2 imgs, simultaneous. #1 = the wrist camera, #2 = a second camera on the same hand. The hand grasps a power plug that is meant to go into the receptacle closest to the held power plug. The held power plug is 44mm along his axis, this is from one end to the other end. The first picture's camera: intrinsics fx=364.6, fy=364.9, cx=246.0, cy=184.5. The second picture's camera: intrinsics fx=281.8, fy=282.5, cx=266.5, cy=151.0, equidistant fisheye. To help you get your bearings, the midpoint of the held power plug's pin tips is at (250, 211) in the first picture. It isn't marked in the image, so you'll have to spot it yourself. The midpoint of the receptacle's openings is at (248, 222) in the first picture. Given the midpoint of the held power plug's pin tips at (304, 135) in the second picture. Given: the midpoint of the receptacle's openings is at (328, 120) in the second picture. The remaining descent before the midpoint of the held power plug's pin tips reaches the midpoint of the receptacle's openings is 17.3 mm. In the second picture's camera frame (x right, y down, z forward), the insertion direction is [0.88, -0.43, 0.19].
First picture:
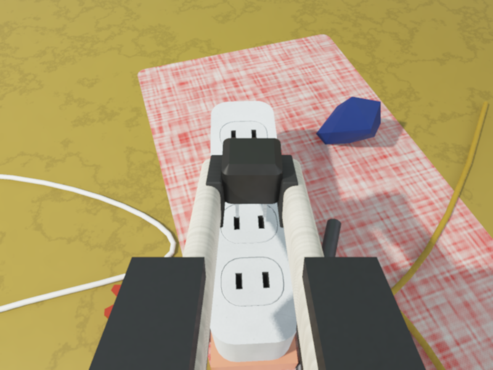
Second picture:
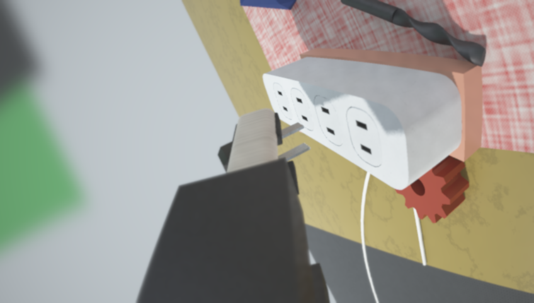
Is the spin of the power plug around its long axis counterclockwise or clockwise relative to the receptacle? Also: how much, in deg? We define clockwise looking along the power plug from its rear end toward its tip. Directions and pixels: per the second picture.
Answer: clockwise, 3°
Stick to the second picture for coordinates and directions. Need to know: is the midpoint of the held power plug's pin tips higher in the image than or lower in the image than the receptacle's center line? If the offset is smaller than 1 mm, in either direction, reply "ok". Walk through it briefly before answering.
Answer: Tip at (304, 135), receptacle at (328, 120)
Gap along the axis ≈ 17.3 mm
Pushed straight in, it lands at (332, 121)
Its miss has a component of 2.7 px down in the image
Scale that way ≈ 1.86 px/mm
Offset = 2.7 / 1.86 = 1.5 mm
So: lower
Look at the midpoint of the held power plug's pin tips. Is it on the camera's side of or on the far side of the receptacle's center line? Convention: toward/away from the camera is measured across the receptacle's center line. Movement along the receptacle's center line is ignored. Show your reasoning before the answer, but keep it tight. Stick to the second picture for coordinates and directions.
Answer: The second picture: tip at (304, 135), receptacle at (328, 120)
The first picture: tip at (250, 211), receptacle at (248, 222)
Let g be the gap along the axis, d the offset away from the second picture's camera, and s the offset downward in the second picture
s ≈ 1.4 mm
In the second picture it looks 14.1 mm out along the axis: 0.91 g + 0.42 d = 14.1
In the first picture it looks 5.0 mm out along the axis: 0.5 g + 0.75 d - 0.44 s = 5.0
Solving: g = 17.4 mm, d = -4.1 mm
So: camera's side
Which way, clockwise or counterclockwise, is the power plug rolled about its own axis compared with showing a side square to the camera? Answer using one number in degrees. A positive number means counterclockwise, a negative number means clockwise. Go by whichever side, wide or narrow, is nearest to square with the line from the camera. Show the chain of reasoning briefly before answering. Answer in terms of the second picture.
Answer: Across its tip, its midline runs from (301, 123) to (307, 147)
Square to the camera, that would run from (298, 123) to (310, 147)
So it's rolled about 30° clockwise
So: -30
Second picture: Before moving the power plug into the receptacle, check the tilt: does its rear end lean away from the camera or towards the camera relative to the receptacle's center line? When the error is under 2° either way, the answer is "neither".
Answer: neither
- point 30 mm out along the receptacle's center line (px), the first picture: (249, 189)
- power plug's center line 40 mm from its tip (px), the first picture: (251, 157)
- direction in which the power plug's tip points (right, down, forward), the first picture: [0.00, 0.58, 0.81]
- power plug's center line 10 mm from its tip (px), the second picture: (287, 143)
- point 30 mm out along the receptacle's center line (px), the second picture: (280, 144)
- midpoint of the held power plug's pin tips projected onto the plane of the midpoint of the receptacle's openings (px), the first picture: (250, 229)
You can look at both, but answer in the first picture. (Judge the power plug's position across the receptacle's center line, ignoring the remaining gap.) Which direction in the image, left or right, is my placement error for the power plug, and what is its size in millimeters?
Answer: Right, 0.8 mm
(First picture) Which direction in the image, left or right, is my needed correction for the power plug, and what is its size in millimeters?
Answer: Left, 0.8 mm
